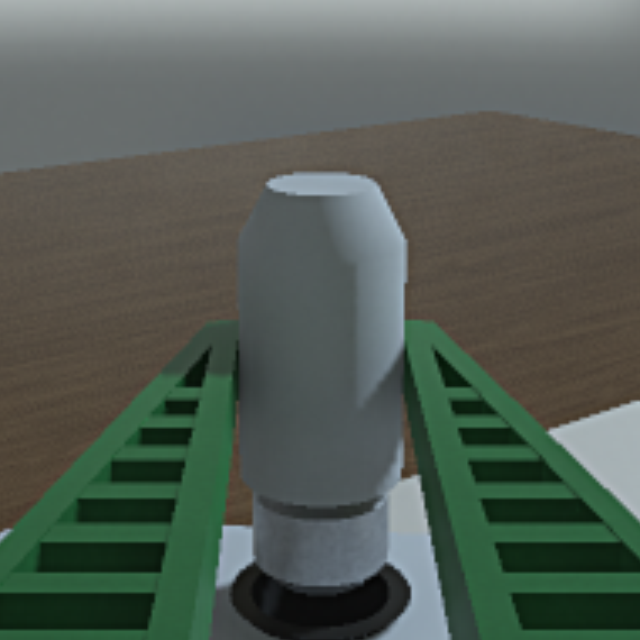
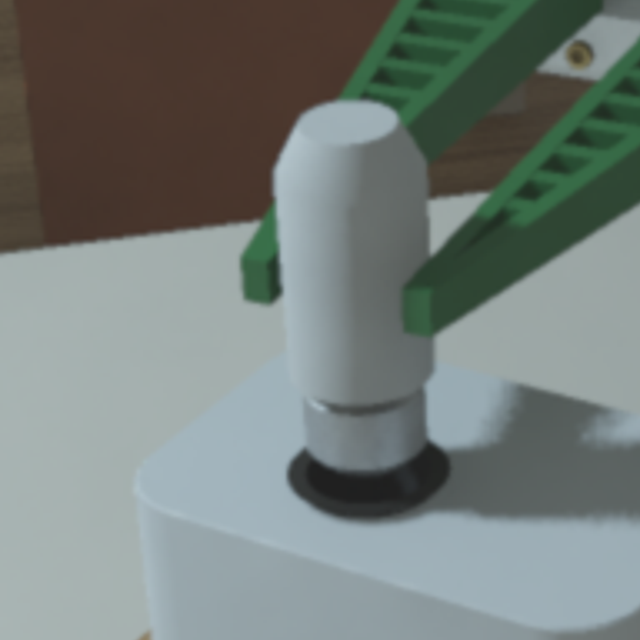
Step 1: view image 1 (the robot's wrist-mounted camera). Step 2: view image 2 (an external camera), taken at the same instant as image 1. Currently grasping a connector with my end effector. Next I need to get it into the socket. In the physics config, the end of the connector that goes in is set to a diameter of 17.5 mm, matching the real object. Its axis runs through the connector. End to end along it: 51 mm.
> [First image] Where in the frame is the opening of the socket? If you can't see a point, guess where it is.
(320, 590)
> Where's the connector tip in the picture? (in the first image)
(320, 570)
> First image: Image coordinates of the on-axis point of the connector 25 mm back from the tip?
(321, 389)
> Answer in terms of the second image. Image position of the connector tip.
(367, 453)
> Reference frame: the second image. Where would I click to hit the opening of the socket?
(368, 470)
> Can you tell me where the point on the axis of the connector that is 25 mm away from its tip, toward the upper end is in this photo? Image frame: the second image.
(358, 298)
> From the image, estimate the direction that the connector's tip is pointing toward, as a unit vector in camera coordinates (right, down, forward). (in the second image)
[0.07, 0.81, 0.58]
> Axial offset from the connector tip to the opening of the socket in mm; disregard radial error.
2.8 mm
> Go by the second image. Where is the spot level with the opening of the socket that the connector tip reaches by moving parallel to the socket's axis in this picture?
(368, 470)
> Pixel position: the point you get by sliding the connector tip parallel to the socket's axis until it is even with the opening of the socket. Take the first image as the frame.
(320, 590)
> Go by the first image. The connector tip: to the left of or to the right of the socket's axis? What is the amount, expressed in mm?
0.0 mm
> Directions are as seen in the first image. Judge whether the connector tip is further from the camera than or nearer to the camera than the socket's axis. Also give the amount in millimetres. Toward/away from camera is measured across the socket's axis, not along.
0.0 mm
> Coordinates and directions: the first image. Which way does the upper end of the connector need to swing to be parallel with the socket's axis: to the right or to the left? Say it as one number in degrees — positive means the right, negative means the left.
0.0
